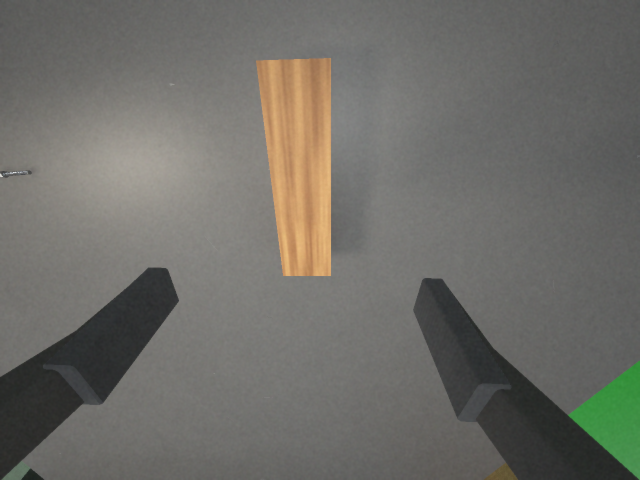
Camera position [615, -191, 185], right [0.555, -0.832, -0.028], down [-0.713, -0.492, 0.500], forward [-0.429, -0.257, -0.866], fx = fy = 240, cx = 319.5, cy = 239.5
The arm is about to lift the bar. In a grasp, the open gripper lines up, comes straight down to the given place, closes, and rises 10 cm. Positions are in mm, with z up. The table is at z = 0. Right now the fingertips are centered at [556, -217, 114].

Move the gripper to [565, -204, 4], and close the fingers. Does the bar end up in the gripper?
Yes

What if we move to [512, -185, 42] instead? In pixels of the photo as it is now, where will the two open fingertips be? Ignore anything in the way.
[167, 236] and [303, 241]

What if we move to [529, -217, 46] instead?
[217, 244] and [356, 249]

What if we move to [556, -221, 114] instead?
[183, 289] and [423, 298]

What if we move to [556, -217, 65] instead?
[222, 227] and [389, 233]
